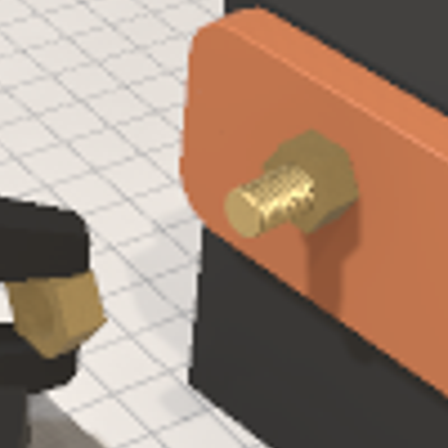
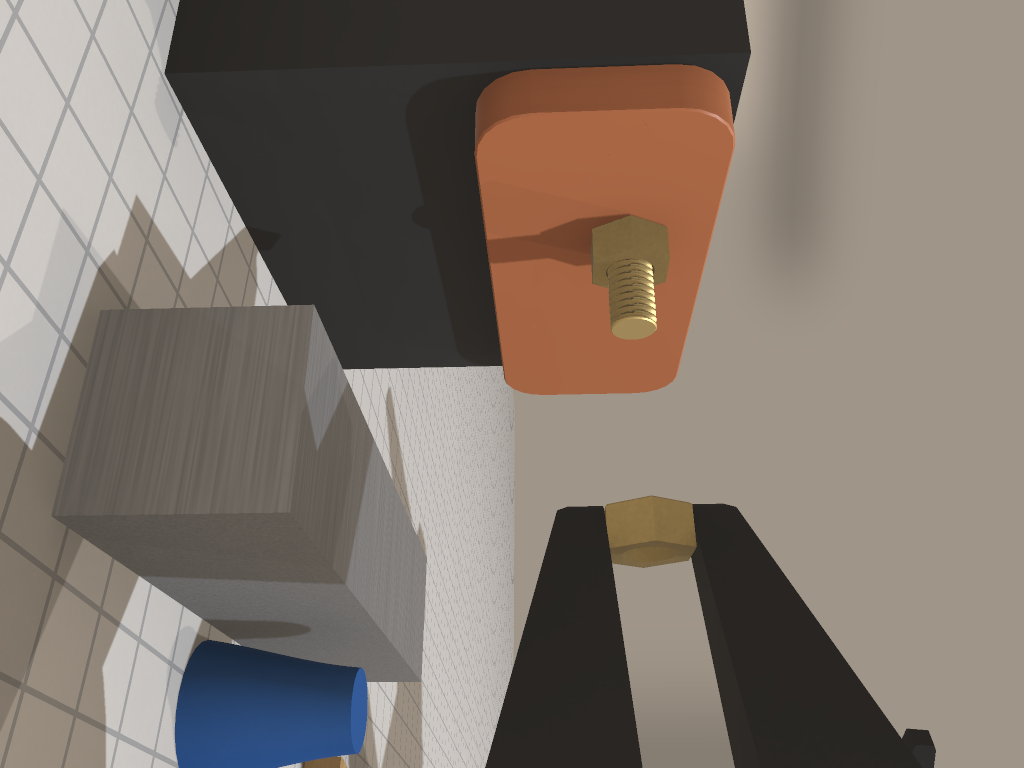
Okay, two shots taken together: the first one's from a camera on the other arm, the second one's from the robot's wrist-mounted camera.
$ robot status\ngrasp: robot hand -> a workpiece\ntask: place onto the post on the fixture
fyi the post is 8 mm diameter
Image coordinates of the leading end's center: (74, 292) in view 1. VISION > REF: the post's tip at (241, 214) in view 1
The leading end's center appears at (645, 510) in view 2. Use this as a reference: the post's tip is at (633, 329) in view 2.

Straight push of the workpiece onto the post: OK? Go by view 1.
Not yet. Shift the workpiece 0.5 mm toward the bottom of the picture and 0.5 mm toward the viewer. Then push it straight on.
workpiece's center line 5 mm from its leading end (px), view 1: (46, 305)
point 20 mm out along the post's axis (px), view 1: (140, 264)
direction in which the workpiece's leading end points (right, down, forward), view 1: [0.75, -0.30, 0.59]
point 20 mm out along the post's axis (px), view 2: (640, 441)
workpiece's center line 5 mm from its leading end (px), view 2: (648, 542)
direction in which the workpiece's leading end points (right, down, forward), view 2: [-0.02, -0.90, 0.44]
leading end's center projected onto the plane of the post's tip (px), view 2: (634, 327)
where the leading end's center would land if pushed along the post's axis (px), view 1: (238, 212)

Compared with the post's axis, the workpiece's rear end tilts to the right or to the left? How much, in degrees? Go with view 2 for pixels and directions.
1.1 deg right
